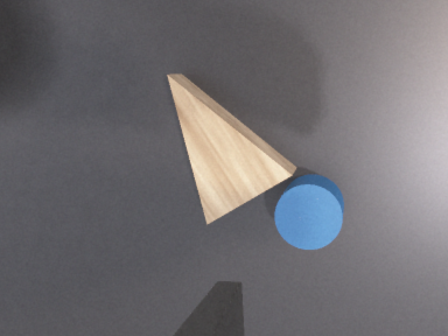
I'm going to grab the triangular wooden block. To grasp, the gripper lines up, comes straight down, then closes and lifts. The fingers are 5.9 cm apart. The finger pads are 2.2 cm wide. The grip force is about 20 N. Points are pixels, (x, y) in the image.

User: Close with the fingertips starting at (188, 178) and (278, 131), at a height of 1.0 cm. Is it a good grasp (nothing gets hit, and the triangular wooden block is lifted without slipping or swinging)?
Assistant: Yes.
